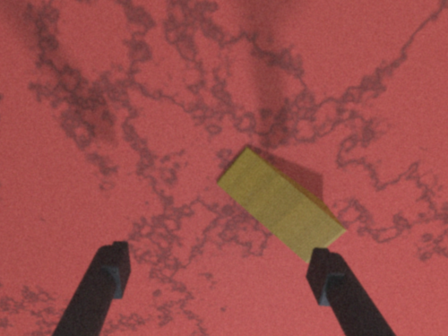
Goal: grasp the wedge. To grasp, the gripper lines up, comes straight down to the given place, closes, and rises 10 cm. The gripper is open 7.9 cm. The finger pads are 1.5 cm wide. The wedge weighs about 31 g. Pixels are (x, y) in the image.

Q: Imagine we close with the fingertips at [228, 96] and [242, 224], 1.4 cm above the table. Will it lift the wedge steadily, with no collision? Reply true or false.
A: false
